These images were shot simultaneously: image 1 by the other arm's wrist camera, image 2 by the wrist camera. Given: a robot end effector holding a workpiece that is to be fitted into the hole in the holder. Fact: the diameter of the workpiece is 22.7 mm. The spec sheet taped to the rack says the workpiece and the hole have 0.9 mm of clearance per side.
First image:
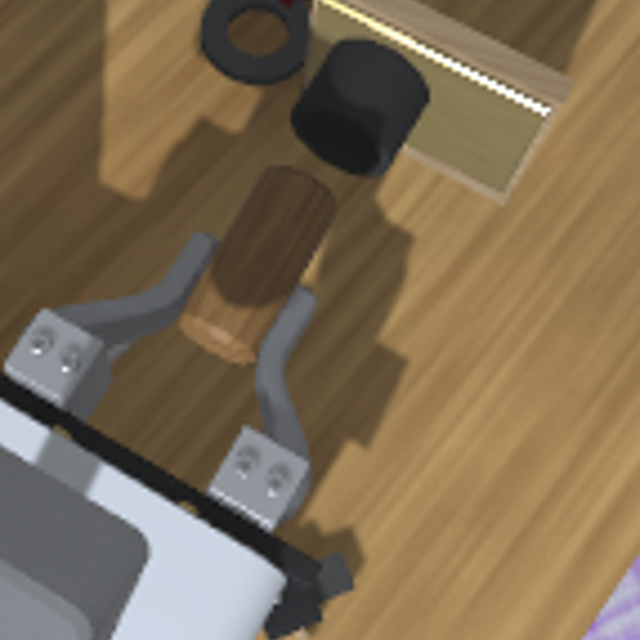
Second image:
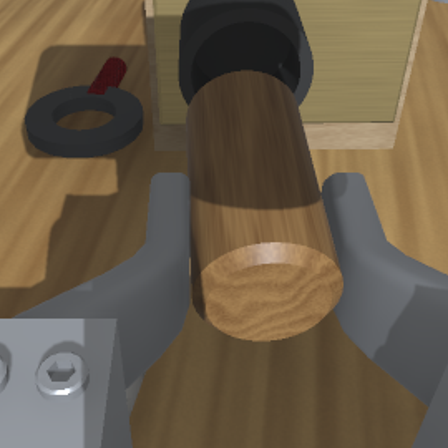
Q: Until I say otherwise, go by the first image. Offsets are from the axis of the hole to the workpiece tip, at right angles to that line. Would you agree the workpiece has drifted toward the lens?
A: No

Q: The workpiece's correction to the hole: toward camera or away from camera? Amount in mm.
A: Toward camera, 1.0 mm.

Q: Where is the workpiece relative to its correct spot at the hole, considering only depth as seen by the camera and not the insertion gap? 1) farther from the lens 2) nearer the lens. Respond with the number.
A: 1

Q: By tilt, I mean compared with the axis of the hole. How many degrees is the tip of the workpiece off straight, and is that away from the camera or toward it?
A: 4°, toward the camera

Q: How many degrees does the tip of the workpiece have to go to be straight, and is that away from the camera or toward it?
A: 4°, away from the camera

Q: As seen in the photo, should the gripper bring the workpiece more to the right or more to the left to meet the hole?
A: It should bring it more to the right.

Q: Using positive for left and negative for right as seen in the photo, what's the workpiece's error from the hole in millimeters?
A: +1.7 mm

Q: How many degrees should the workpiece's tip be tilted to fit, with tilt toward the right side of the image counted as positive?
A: 2°

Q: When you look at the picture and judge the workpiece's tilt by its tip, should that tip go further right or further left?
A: The tip should go further right.

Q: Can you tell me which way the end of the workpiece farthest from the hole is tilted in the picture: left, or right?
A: Right
